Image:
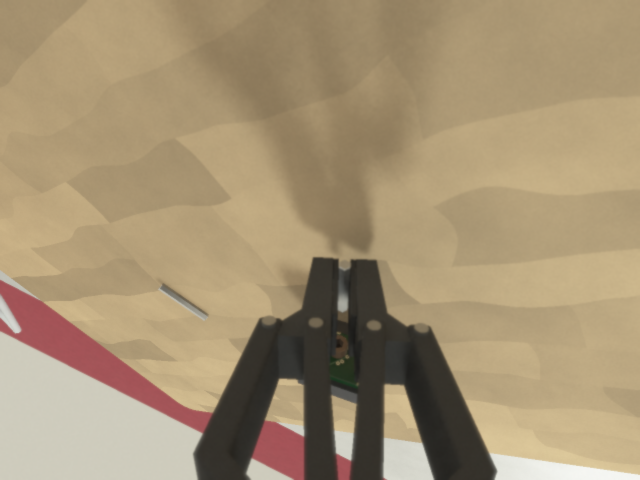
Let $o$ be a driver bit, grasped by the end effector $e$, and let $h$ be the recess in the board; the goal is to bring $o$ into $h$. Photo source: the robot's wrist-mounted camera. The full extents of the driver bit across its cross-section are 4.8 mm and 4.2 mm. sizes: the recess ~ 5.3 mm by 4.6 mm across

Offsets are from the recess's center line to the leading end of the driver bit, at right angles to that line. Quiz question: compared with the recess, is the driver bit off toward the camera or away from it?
Away from it
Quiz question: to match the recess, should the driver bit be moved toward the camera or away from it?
Toward it
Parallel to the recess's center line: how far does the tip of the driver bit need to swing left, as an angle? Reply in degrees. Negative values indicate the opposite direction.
1
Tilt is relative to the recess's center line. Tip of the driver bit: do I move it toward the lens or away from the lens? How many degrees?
Toward the lens, 4°
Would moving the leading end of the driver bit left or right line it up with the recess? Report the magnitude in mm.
Left, 1 mm
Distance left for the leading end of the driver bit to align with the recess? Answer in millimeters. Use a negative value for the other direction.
1
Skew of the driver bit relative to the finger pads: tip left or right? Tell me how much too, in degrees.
Right, 1°
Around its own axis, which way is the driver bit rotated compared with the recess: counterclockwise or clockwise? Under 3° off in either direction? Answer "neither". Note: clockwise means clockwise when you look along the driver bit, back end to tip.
Counterclockwise
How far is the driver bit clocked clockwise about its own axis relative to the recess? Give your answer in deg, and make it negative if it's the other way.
-17
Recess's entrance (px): [338, 343]
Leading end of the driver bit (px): [342, 307]
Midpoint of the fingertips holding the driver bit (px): [343, 278]
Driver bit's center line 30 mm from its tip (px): [344, 271]
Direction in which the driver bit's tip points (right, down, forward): [0.01, 0.59, 0.81]
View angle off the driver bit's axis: 27°
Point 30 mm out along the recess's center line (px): [340, 310]
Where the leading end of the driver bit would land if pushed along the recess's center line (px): [339, 338]
